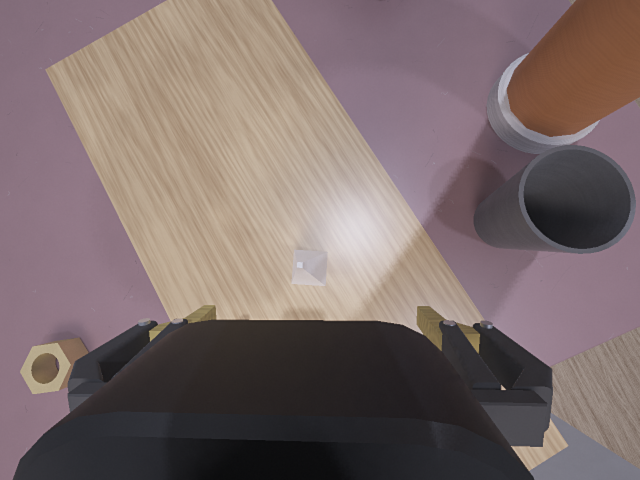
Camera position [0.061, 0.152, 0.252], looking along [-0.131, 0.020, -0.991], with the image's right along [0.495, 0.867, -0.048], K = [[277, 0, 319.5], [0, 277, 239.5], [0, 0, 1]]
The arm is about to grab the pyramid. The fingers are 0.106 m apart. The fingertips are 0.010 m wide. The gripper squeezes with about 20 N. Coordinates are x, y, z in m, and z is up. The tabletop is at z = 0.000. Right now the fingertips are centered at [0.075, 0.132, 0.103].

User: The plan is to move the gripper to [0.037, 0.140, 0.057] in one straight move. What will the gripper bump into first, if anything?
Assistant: Nothing
